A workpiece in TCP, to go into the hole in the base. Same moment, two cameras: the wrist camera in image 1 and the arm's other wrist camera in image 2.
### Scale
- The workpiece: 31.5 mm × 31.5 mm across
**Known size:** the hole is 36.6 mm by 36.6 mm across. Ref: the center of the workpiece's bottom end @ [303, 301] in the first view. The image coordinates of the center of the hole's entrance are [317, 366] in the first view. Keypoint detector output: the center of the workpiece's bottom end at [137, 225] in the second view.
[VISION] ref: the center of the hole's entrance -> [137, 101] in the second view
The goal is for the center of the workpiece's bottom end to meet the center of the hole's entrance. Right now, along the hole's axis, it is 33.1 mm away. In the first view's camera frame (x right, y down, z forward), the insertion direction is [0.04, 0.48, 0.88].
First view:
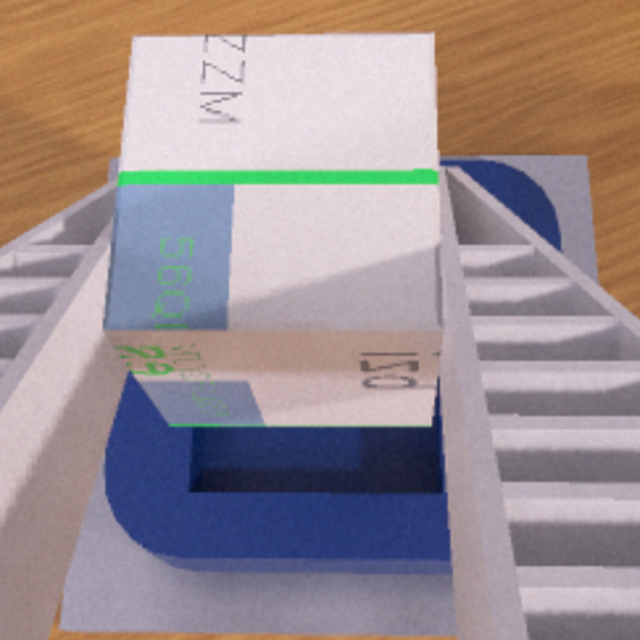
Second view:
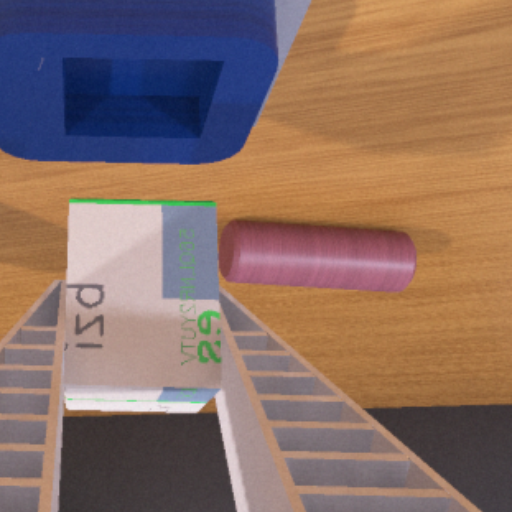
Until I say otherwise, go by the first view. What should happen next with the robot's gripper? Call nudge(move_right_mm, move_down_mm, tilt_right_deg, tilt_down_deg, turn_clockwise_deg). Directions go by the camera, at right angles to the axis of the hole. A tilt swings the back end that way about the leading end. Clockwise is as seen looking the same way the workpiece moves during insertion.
nudge(0.0, -0.4, 0, 0, 0)
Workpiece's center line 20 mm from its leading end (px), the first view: [292, 246]
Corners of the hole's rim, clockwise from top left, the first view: [204, 250], [435, 250], [442, 493], [188, 492]
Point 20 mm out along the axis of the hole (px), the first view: [309, 327]
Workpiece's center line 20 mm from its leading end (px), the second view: [137, 307]
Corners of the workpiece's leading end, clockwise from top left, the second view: [72, 198], [212, 201], [192, 249], [73, 246]
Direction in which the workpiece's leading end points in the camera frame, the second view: [0.03, -0.95, 0.30]
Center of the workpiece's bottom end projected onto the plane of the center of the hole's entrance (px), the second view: [137, 100]
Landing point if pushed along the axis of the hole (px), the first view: [317, 368]
